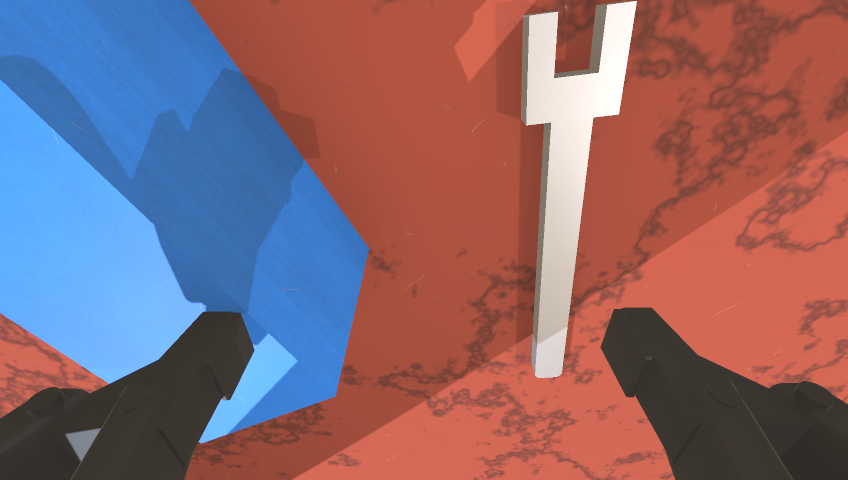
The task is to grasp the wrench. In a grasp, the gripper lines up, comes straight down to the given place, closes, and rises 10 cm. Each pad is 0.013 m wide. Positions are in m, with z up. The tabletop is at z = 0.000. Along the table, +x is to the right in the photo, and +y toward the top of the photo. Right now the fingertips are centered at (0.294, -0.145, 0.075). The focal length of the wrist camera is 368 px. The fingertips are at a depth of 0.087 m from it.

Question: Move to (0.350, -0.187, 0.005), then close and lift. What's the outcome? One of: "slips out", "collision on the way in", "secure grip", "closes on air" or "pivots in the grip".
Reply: secure grip

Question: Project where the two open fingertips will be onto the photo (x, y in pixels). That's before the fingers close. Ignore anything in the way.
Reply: (456, 285) and (640, 283)

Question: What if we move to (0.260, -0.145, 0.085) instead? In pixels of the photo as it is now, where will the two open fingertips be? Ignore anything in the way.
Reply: (64, 368) and (462, 365)

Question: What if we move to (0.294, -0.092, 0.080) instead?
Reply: (142, 100) and (717, 93)

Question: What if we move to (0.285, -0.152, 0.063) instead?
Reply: (238, 317) and (546, 315)
